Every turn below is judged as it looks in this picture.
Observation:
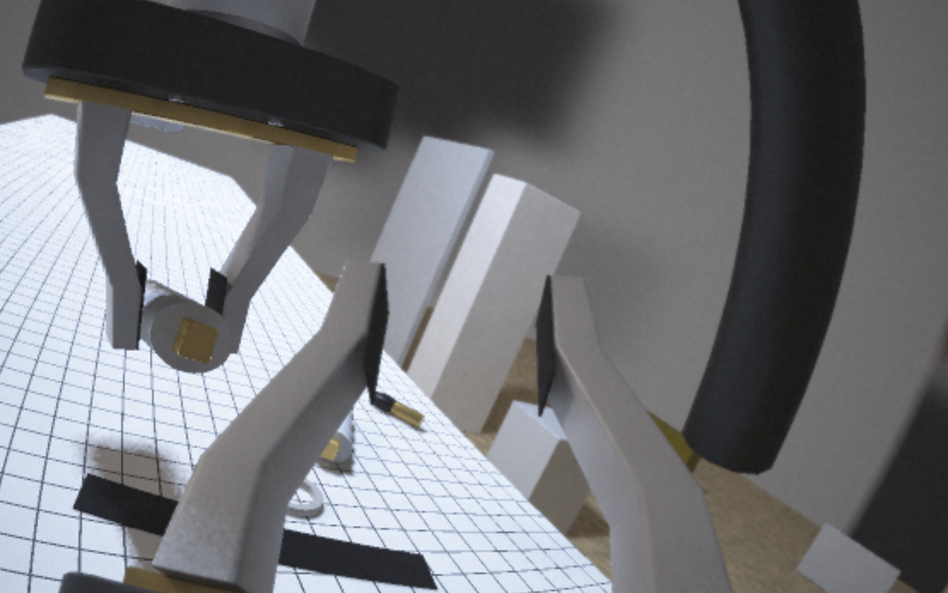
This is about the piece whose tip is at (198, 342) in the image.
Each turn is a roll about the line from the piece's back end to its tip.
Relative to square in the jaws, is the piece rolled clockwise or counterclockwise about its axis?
Clockwise
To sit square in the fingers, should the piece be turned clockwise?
No
